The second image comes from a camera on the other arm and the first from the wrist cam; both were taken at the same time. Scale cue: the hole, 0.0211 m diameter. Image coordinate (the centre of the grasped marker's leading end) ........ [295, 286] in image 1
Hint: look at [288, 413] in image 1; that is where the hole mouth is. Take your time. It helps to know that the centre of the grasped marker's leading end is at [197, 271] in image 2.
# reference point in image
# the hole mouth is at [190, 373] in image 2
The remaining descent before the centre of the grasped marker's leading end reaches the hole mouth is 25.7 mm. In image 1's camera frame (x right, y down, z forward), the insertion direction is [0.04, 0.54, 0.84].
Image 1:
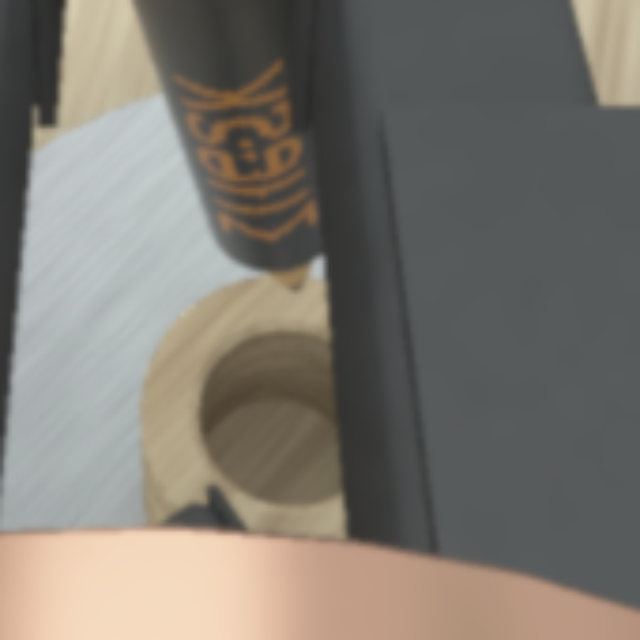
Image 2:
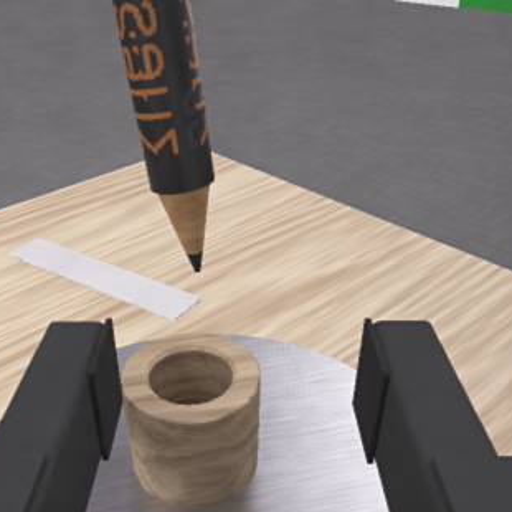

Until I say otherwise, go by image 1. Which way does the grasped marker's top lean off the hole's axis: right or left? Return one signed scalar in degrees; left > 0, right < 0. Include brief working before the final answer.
Bottom at [295, 286]
50 mm back along its center line: [234, 58]
If it were straight, that would be at [329, 62]
The difference has a component of 94.6 px left
At about 11.93 px/mm, that's 94.6 / 11.93 = 7.9 mm
Its top leans asin(7.9 / 50) = 9° that way, so its bottom points right
Answer: 9

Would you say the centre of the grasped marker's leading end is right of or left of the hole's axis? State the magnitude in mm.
left, 1.5 mm

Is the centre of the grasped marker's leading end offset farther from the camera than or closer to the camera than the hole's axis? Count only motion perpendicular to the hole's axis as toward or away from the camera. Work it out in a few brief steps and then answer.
Image 1: bottom at [295, 286], hole at [288, 413]
Image 2: bottom at [197, 271], hole at [190, 373]
Let g be the gap along the axis, d the offset away from image 1's camera, and s the offset to the right in image 1
s ≈ -1.5 mm
In image 1 it looks 13.1 mm out along the axis: 0.32 g + 0.95 d + 0.01 s = 13.1
In image 2 it looks 22.6 mm out along the axis: 0.77 g + 0.41 d - 0.49 s = 22.6
Solving: g = 25.6 mm, d = 5.2 mm
Answer: farther
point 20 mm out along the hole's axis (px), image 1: [298, 354]
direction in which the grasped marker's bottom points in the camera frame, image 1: [0.20, 0.54, 0.82]
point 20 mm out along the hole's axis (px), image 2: [185, 305]
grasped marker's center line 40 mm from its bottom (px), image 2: [163, 72]
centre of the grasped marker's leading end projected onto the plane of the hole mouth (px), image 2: [201, 361]
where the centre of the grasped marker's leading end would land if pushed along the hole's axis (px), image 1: [283, 368]
